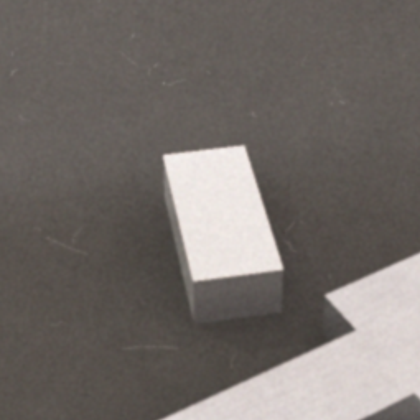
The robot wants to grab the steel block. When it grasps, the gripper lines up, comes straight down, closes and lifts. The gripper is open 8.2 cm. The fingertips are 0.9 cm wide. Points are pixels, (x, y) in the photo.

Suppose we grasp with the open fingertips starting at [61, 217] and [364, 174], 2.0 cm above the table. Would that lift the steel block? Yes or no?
No
